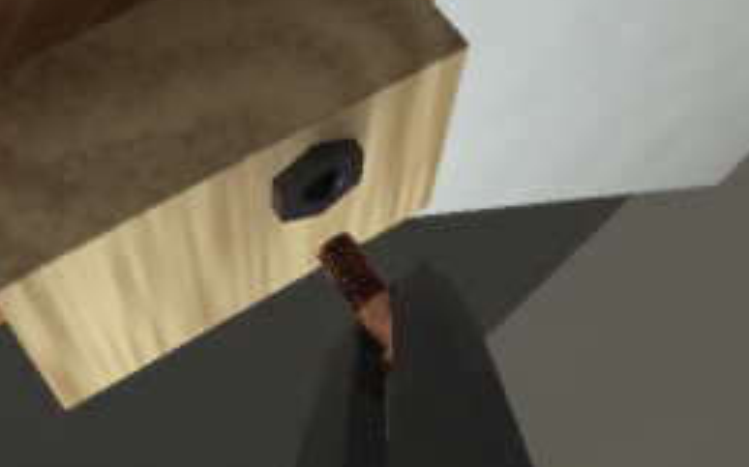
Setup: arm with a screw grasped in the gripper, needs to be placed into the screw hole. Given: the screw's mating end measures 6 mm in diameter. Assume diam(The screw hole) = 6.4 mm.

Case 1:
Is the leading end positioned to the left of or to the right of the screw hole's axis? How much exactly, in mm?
3.5 mm left
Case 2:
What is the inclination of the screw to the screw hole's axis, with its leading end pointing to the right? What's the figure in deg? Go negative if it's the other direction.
0
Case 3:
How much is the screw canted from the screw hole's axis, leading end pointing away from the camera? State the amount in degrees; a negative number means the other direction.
1
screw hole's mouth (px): (323, 188)
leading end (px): (333, 245)
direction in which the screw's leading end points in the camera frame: [-0.56, -0.76, 0.33]
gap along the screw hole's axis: 8.0 mm
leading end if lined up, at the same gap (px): (354, 230)
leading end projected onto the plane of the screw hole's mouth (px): (303, 202)
